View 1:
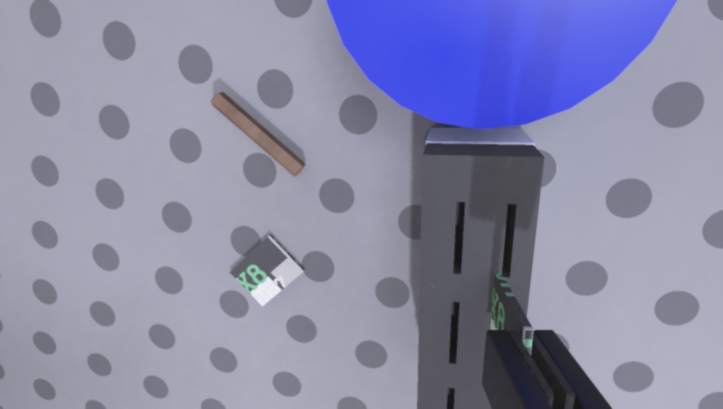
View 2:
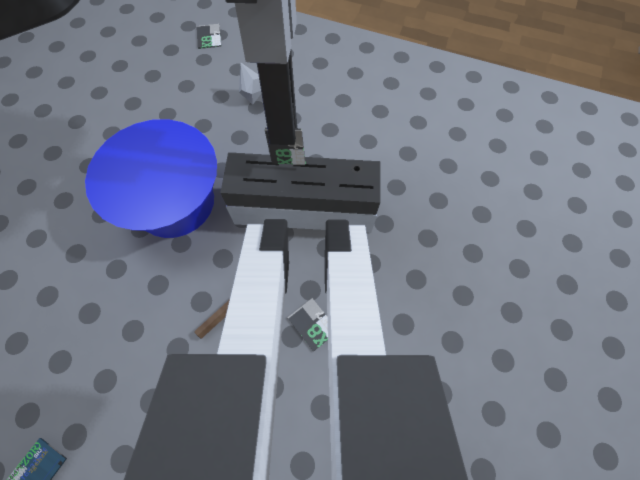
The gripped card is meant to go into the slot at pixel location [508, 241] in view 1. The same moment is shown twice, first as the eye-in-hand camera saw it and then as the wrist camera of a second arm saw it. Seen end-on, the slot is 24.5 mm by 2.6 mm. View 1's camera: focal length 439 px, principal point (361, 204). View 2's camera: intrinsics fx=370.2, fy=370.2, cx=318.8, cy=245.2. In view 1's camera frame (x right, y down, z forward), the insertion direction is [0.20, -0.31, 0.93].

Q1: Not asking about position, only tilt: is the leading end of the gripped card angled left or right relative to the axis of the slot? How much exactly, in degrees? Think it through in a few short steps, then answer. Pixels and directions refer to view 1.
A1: Leading end at (495, 308)
10 mm back along its center line: (502, 325)
If it were straight, that would be at (498, 327)
The difference has a component of 5.0 px right
At about 3.59 px/mm, that's 5.0 / 3.59 = 1.4 mm
Its tail end leans asin(1.4 / 10) = 8° that way, so its leading end points left
Final answer: 8° left
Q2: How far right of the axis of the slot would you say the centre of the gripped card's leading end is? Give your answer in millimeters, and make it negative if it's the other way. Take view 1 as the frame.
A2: -8.0
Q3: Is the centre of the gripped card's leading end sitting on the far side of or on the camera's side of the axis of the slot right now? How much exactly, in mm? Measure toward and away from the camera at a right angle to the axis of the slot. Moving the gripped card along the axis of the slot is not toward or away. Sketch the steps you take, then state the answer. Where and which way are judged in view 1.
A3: View 1: leading end at (495, 308), slot at (508, 241)
View 2: leading end at (288, 163), slot at (262, 162)
Let g be the gap along the axis, d the offset away from view 1's camera, and s the offset to the right in view 1
s ≈ -8.0 mm
In view 1 it looks 19.1 mm out along the axis: 0.4 g + 0.91 d + 0.06 s = 19.1
In view 2 it looks -3.9 mm out along the axis: 0.58 g - 0.05 d + 0.81 s = -3.9
Solving: g = 6.1 mm, d = 18.8 mm
Final answer: 18.8 mm to the far side
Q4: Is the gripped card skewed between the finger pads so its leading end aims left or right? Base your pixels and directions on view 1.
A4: right
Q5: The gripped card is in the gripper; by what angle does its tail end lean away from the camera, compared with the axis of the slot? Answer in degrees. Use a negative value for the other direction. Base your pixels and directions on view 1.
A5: -1
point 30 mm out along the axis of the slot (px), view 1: (522, 289)
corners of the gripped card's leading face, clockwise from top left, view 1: (494, 272), (501, 273), (496, 343), (489, 342)
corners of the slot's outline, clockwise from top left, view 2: (246, 160), (279, 162), (278, 165), (245, 163)
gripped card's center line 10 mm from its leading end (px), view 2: (287, 153)
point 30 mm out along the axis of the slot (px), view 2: (256, 136)
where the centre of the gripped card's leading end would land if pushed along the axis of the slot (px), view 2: (289, 168)
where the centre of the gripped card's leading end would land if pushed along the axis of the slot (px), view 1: (493, 298)
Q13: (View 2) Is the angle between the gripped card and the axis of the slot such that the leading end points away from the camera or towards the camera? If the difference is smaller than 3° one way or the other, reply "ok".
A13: towards
